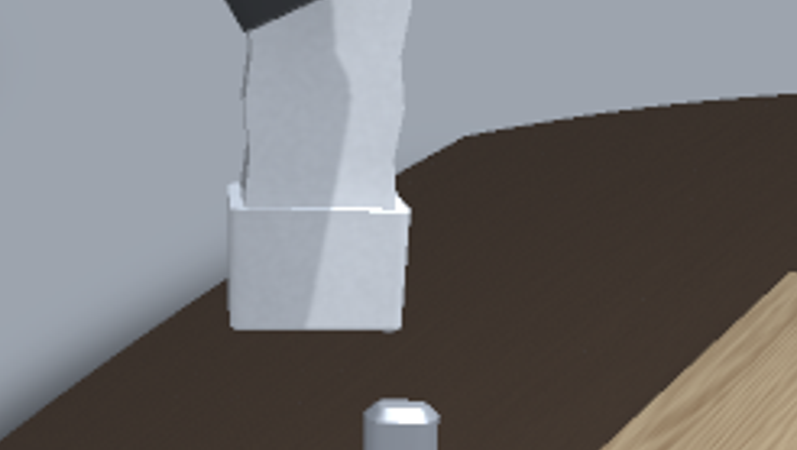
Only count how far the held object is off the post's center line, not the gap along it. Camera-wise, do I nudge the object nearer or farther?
nearer

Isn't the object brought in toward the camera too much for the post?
No

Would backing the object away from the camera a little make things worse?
Yes

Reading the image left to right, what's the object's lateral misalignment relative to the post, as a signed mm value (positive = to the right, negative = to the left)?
-8.1 mm

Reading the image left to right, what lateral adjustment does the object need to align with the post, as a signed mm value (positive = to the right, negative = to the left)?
+8.1 mm

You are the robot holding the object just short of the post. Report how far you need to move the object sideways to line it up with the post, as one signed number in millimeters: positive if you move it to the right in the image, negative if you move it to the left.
+8.1 mm

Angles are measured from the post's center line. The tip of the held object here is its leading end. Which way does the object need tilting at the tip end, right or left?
Right
